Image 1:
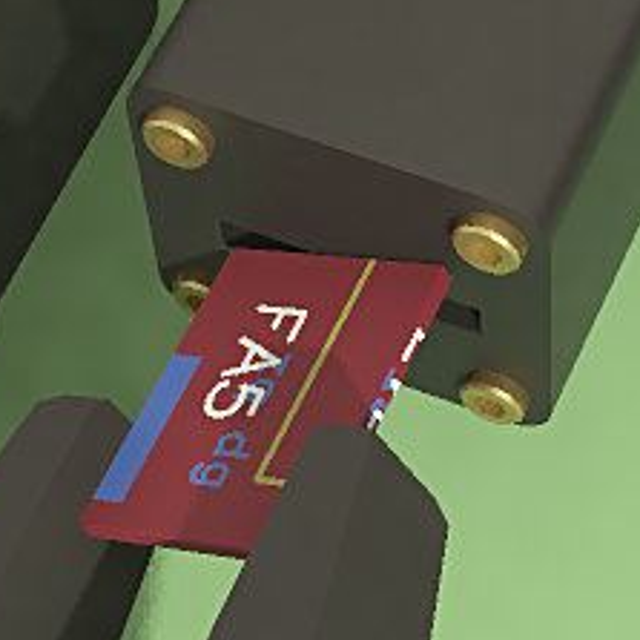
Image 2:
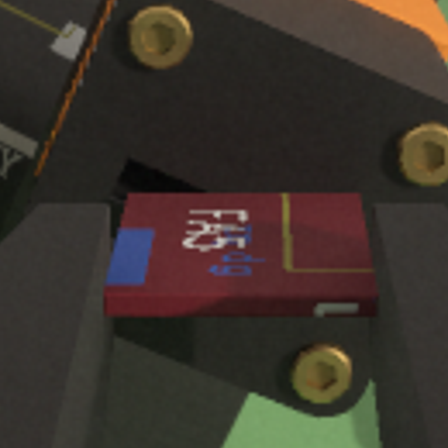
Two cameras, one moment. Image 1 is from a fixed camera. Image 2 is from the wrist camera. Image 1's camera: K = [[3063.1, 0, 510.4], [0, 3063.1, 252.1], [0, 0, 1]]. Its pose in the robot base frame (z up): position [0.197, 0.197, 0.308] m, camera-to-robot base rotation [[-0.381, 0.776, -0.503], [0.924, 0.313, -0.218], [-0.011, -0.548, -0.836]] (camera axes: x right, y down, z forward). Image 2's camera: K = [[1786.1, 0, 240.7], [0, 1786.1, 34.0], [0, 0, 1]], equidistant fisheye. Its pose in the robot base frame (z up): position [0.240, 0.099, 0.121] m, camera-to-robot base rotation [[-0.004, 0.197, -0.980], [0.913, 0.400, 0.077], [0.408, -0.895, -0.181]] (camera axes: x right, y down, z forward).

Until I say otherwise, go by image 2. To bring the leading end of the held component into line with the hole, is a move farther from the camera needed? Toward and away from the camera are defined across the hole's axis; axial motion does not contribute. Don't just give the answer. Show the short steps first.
Image 2: leading end at (243, 202), hole at (234, 227)
Image 1: leading end at (341, 261), hole at (347, 278)
Let g be the gap along the axis, d the offset away from image 2's camera, and s the offset to the right in image 2
s ≈ 0.9 mm
In image 2 it looks -2.7 mm out along the axis: 0.3 g + 0.95 d - 0.01 s = -2.7
In image 1 it looks -1.1 mm out along the axis: 0.88 g + 0.36 d - 0.31 s = -1.1
Solving: g = 0.3 mm, d = -2.9 mm
Answer: Yes
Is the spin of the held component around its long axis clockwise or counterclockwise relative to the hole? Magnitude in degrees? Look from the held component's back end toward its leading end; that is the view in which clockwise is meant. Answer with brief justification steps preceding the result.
Across its leading end, its midline runs from (128, 201) to (358, 202)
Matched to the hole, that would run from (138, 156) to (348, 246)
So it's rolled about 24° counterclockwise
Answer: 24 degrees counterclockwise
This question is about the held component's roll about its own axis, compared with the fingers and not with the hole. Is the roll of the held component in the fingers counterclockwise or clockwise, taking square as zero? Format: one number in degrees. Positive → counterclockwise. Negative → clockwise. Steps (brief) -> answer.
Across its leading end, its midline runs from (128, 201) to (358, 202)
Square in the fingers, that would run from (128, 201) to (358, 202)
So it's rolled about 0°
Answer: 0
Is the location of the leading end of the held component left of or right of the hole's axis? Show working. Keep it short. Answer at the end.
Leading end at (243, 202), hole at (234, 227)
Gap along the axis ≈ 0.2 mm
Pushed straight in, it lands at (243, 201)
Its miss has a component of 8.9 px right
Scale that way ≈ 9.57 px/mm
Offset = 8.9 / 9.57 = 0.9 mm
Answer: Right
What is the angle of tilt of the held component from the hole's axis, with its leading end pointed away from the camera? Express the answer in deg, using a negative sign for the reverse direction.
0
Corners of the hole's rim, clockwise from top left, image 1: (217, 221), (476, 310), (477, 335), (221, 247)
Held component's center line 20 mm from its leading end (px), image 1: (247, 436)
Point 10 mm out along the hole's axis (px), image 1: (302, 363)
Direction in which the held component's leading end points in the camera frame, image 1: [0.39, -0.77, 0.50]
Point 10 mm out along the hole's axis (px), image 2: (233, 257)
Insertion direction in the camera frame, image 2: [0.00, -0.20, 0.98]
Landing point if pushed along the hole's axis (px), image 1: (342, 259)
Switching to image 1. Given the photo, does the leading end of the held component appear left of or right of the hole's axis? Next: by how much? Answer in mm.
1.2 mm left
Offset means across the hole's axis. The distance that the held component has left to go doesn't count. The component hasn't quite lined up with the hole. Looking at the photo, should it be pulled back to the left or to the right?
It should be pulled back to the right.
